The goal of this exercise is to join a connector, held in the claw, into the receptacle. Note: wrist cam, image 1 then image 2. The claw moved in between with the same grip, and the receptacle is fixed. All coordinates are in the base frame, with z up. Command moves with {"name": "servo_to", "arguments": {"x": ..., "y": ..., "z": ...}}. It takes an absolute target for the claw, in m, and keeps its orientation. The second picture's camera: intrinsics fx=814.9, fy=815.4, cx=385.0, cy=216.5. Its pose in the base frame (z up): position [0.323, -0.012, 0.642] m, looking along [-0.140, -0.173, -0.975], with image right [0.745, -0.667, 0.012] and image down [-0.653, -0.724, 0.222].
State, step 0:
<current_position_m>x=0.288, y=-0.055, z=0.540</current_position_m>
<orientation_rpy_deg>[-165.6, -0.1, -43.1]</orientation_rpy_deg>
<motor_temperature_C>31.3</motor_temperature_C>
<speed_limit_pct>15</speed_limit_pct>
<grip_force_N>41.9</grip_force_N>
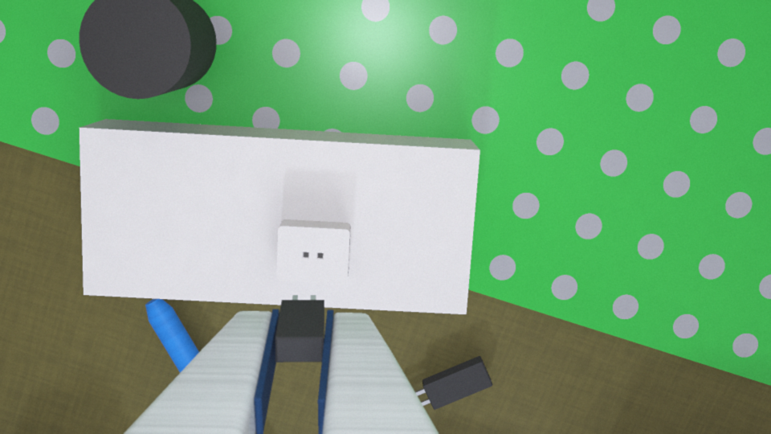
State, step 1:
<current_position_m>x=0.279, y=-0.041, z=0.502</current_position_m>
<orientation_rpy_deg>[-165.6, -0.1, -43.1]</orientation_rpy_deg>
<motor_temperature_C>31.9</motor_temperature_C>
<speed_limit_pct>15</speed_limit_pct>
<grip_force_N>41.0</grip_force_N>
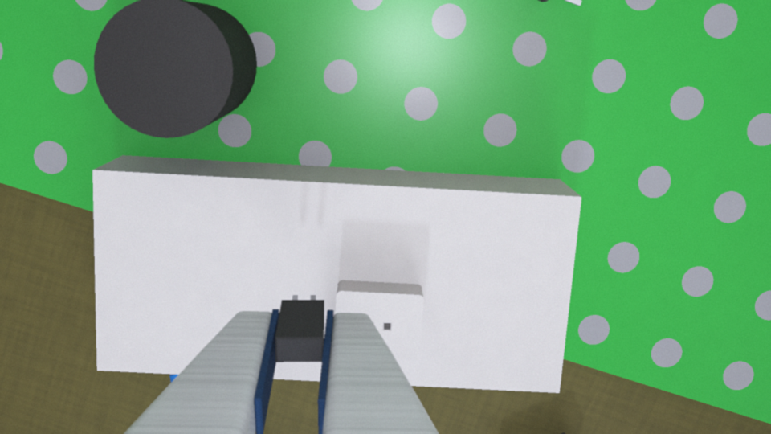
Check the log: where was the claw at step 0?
x=0.288, y=-0.055, z=0.540
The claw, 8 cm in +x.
{"name": "servo_to", "arguments": {"x": 0.359, "y": -0.041, "z": 0.502}}
